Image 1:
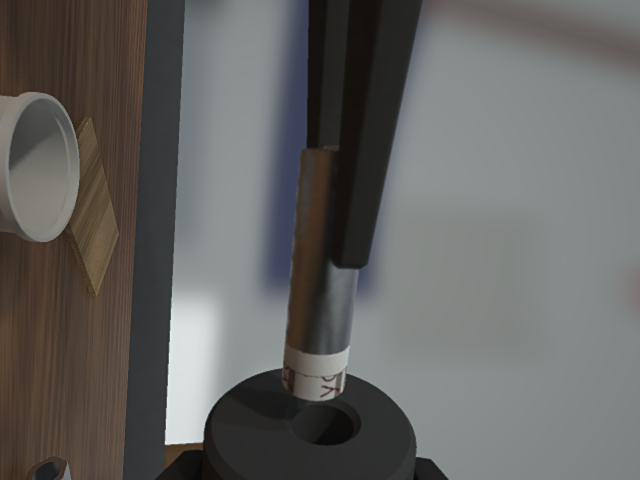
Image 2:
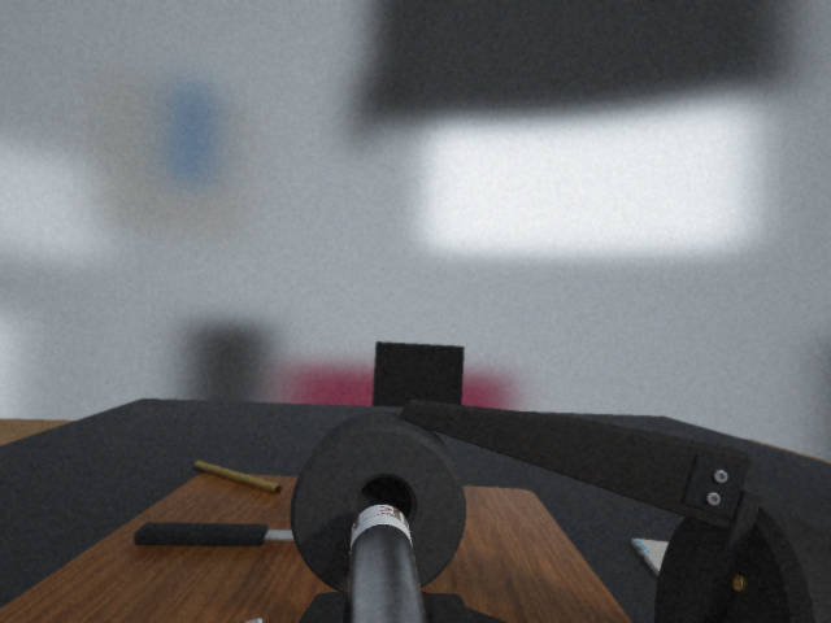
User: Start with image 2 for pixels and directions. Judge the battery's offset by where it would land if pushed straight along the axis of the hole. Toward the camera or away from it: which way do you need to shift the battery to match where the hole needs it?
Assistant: Toward

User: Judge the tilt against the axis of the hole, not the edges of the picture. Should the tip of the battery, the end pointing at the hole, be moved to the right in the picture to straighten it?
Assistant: Yes
